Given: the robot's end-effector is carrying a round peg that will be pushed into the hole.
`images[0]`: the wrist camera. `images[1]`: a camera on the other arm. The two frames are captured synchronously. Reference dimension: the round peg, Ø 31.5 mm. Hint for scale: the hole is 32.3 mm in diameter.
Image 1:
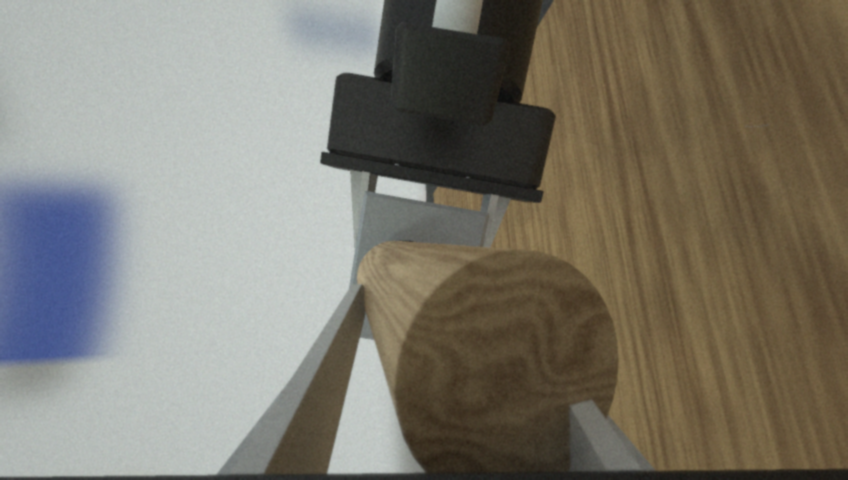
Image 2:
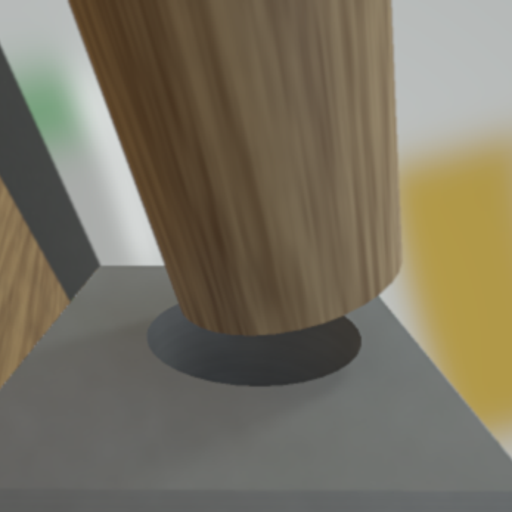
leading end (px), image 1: x=394, y=277
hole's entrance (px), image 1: x=405, y=274
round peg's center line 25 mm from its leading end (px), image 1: x=405, y=285
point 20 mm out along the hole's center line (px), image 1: x=401, y=284
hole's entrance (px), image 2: x=252, y=329
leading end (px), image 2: x=283, y=271
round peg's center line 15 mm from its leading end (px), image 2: x=261, y=164
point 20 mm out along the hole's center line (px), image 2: x=257, y=192
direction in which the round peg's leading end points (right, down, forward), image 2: [0.26, 0.79, 0.55]
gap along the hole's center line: 9.2 mm
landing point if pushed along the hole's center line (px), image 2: x=280, y=329
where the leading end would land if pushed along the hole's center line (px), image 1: x=396, y=273

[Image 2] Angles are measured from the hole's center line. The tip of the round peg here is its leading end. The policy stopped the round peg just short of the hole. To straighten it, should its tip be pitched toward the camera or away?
Its tip should be pitched toward the camera.

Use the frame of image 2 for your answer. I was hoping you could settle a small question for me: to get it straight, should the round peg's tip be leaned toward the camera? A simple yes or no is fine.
Yes

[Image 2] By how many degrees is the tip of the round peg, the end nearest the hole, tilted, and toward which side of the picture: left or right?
14° to the right
